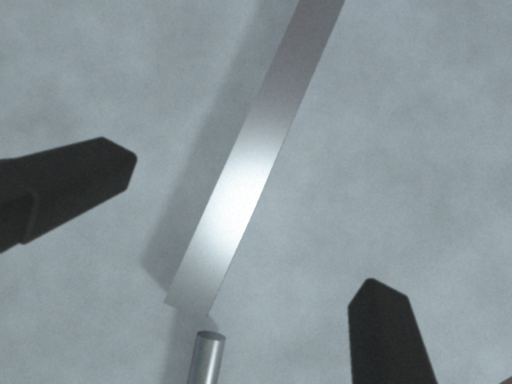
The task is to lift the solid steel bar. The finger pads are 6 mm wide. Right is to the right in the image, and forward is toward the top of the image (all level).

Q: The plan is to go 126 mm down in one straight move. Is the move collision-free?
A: Yes.
